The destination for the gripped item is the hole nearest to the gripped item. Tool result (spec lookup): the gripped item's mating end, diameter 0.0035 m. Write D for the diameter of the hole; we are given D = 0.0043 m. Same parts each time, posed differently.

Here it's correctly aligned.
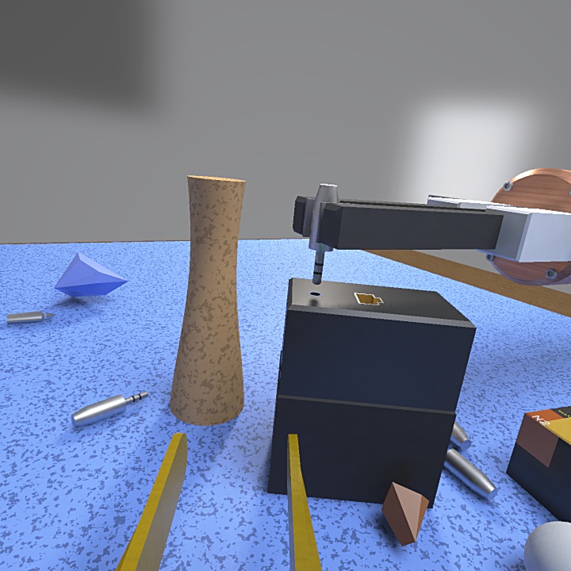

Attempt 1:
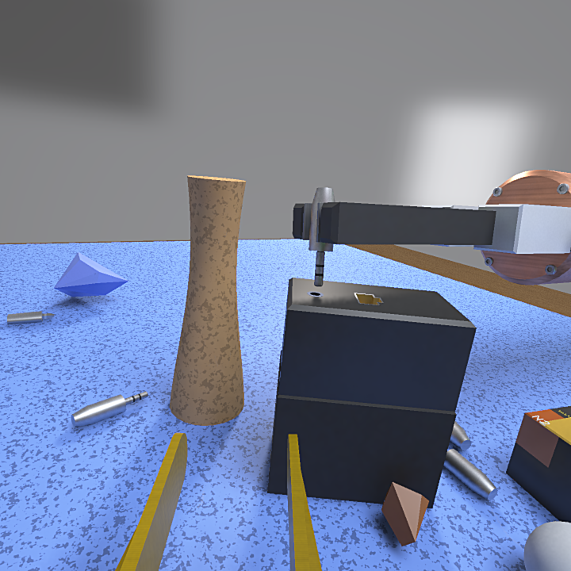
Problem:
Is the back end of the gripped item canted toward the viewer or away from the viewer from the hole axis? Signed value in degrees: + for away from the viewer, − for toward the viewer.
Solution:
+9.6
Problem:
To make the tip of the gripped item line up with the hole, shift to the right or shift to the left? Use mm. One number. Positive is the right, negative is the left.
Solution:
-0.9
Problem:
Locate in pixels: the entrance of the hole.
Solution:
[315, 294]
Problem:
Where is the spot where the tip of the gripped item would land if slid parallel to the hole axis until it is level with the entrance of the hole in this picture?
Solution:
[317, 293]

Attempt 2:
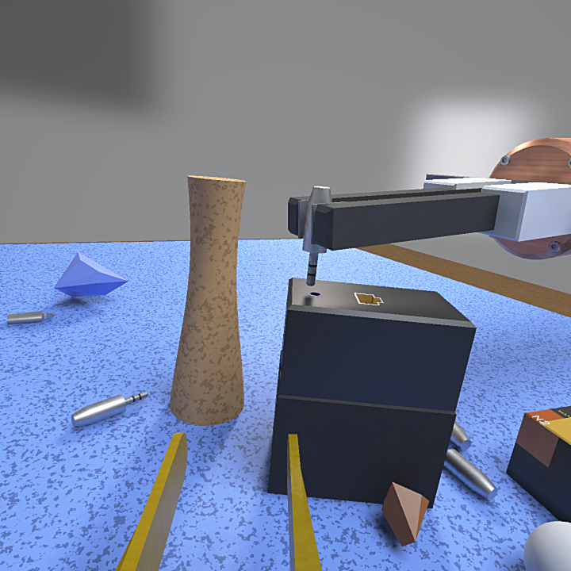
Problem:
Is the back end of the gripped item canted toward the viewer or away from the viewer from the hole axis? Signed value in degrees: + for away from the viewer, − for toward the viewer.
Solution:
0.0
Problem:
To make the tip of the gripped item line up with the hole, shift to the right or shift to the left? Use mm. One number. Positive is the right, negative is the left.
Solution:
+2.4
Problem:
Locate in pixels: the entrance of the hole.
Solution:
[315, 294]
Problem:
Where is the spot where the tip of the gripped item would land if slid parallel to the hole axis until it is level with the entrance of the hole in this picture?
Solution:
[309, 292]

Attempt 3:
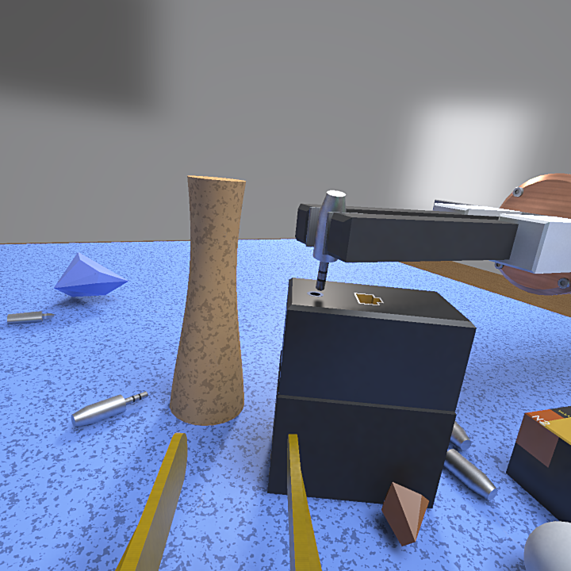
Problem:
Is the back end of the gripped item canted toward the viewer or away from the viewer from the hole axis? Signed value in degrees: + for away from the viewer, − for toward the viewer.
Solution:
-12.2
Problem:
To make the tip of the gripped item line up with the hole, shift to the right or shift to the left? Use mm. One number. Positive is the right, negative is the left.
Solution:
-1.5
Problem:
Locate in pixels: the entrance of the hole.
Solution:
[315, 294]
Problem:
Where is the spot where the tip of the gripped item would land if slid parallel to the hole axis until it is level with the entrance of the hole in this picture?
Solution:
[318, 296]

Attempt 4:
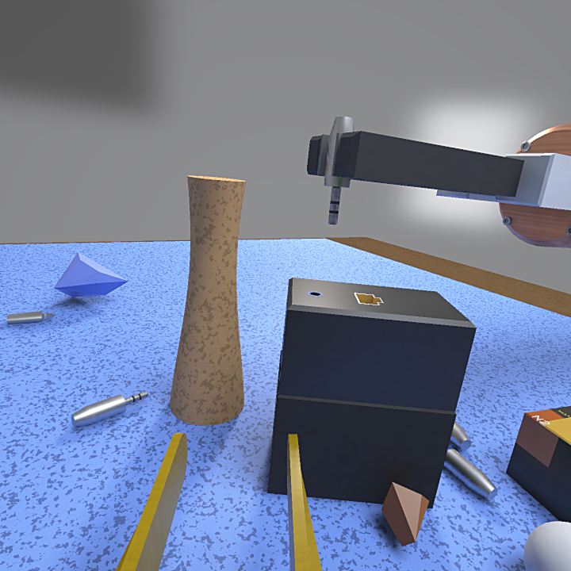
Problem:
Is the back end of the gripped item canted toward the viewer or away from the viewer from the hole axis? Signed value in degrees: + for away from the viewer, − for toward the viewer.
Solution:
+3.5
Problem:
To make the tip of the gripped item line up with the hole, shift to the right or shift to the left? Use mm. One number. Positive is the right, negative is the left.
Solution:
-3.3
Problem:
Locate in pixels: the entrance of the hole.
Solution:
[315, 294]
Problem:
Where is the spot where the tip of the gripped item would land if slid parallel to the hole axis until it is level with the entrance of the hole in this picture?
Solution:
[323, 293]

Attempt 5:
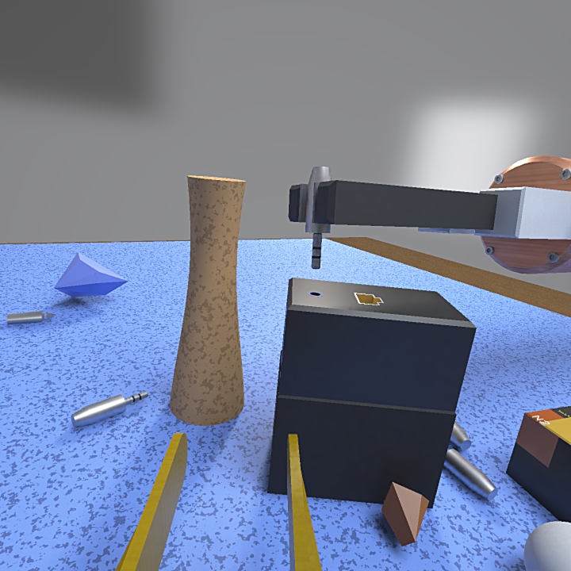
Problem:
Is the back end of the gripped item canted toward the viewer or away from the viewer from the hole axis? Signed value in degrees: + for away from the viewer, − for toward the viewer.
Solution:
+6.5
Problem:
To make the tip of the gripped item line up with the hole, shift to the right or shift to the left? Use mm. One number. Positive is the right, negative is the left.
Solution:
+1.0
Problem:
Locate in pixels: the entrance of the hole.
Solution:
[315, 294]
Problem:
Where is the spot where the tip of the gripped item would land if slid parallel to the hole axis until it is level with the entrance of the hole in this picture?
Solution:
[312, 294]

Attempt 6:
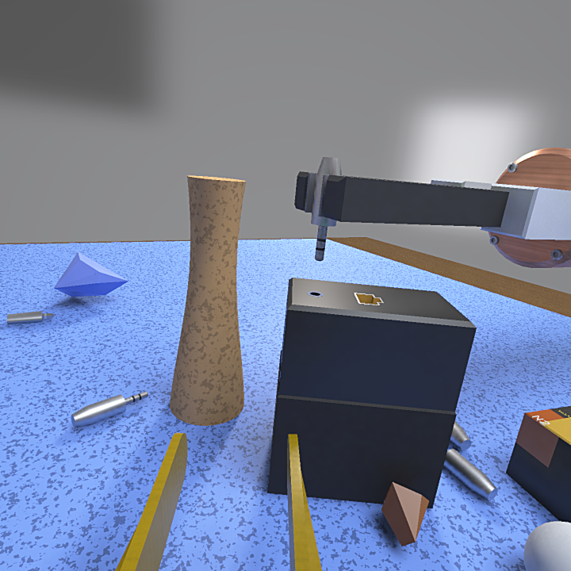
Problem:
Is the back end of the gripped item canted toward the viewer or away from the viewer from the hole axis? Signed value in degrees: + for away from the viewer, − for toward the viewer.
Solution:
0.0
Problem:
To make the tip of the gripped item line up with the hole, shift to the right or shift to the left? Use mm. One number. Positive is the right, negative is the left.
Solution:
+0.2
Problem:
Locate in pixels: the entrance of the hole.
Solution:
[315, 294]
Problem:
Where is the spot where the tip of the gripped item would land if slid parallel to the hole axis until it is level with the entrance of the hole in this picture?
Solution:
[314, 294]

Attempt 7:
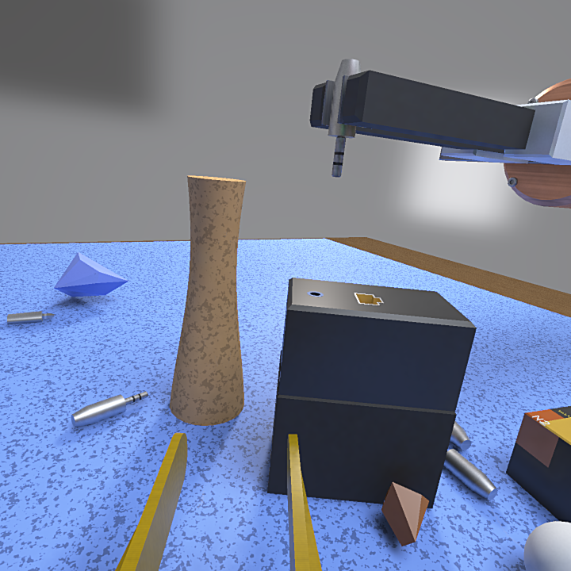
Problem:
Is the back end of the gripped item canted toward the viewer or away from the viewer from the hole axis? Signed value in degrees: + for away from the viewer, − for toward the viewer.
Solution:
0.0
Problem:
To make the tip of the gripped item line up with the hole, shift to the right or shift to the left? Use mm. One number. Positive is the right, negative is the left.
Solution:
-2.4
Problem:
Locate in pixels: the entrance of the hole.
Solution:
[315, 294]
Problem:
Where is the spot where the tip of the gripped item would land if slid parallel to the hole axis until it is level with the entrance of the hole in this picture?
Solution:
[321, 293]
